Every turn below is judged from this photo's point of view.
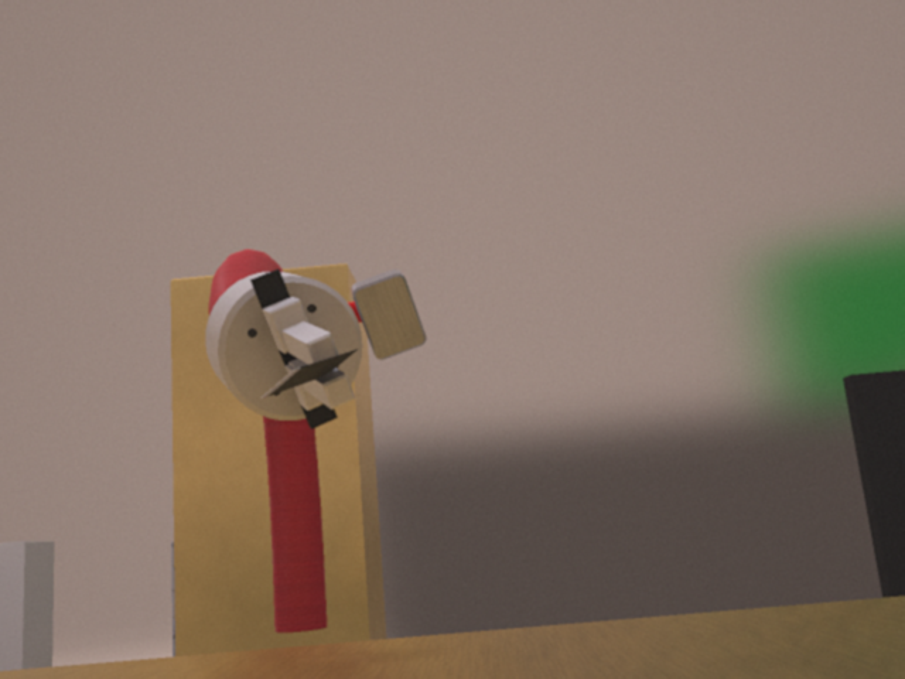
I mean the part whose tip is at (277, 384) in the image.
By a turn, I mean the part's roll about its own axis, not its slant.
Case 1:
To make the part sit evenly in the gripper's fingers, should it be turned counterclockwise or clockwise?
clockwise

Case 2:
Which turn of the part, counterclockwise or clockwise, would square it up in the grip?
clockwise
